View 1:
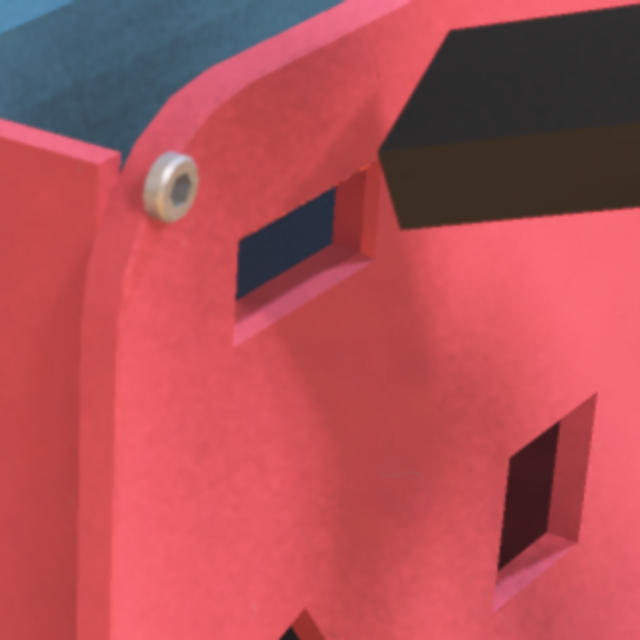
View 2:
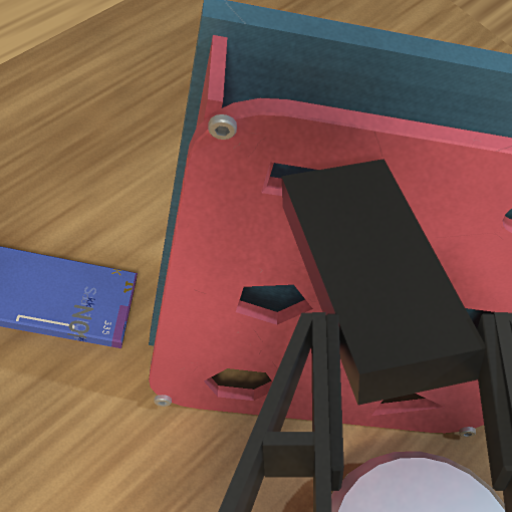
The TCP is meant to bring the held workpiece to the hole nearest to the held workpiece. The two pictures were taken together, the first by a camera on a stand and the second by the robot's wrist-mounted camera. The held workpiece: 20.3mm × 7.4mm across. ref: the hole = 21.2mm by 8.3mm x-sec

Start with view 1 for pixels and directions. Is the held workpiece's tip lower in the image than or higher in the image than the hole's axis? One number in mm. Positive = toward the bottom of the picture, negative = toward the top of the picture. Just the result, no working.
-13
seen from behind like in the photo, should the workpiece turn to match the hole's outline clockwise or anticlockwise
clockwise
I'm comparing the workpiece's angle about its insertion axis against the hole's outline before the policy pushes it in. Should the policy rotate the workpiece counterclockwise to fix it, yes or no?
No.
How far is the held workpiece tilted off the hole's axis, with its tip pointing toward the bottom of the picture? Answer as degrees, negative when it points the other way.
19
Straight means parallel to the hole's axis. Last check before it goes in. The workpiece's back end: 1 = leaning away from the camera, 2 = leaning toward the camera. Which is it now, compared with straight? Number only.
1
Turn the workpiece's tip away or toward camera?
away
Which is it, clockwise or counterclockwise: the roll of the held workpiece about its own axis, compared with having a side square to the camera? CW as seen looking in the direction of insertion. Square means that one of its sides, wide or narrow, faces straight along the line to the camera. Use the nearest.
counterclockwise
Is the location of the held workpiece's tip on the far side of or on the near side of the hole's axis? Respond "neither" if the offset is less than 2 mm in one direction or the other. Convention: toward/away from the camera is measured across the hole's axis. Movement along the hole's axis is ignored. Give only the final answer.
near side
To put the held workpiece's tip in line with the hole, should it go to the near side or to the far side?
far side
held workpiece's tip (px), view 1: (425, 128)
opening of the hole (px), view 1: (309, 250)
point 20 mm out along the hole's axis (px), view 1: (510, 308)
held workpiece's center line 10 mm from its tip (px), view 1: (541, 114)
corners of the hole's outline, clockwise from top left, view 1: (244, 245), (376, 170), (369, 254), (239, 333)
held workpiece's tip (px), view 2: (333, 183)
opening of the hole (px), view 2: (318, 185)
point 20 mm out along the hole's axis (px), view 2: (318, 263)
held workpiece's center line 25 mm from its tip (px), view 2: (371, 267)
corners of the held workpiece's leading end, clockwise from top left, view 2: (281, 176), (384, 158), (382, 189), (282, 207)
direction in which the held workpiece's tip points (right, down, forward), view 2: [-0.24, -0.70, 0.67]
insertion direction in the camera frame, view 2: [0.01, -0.87, 0.50]
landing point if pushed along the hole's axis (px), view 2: (332, 140)
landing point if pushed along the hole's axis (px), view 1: (314, 100)
